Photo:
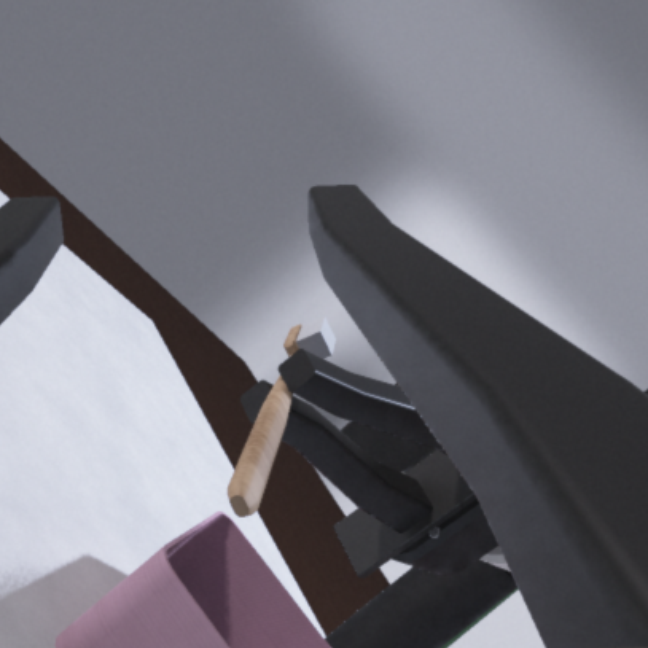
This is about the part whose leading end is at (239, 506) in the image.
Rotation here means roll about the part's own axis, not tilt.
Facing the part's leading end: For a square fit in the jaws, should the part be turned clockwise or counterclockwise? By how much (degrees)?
15 degrees counterclockwise

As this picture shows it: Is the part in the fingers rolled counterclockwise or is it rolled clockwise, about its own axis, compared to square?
clockwise
